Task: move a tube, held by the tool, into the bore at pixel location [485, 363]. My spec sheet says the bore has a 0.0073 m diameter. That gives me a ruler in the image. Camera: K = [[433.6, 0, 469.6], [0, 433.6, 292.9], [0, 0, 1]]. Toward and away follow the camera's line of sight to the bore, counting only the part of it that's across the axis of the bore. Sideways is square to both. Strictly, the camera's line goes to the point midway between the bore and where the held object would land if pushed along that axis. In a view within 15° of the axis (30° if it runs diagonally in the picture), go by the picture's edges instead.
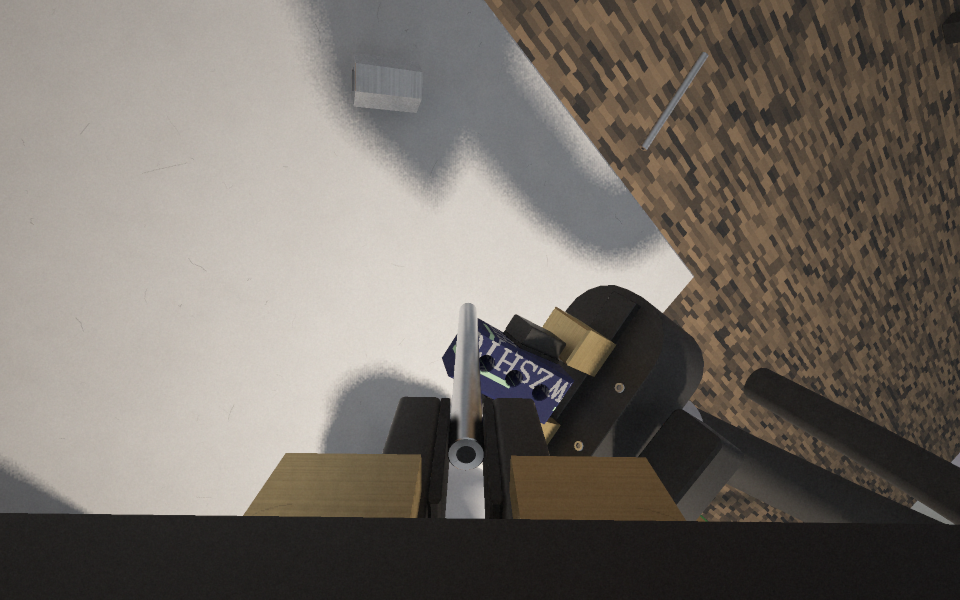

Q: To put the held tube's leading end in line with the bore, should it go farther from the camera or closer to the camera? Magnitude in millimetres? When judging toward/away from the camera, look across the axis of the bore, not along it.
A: 23 mm farther

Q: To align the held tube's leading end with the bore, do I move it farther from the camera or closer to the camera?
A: Farther

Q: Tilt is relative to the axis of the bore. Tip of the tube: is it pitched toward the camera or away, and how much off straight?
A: Away, 6°

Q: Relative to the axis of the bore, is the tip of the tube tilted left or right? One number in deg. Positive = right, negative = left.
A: 10

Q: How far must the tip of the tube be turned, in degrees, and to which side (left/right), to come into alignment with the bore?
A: 10 degrees, left

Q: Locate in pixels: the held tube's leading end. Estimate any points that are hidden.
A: x=468, y=311

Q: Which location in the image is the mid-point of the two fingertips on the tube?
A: x=466, y=425

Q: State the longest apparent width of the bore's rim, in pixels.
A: 18

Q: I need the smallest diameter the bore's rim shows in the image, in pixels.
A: 16

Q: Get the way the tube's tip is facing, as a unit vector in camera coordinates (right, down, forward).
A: [0.00, -0.25, 0.97]

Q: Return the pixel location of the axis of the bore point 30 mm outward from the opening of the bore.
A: x=507, y=400

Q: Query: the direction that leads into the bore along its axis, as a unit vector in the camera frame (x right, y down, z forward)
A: [-0.20, -0.26, 0.95]

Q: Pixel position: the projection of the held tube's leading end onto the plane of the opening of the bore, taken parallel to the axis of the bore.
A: x=467, y=310
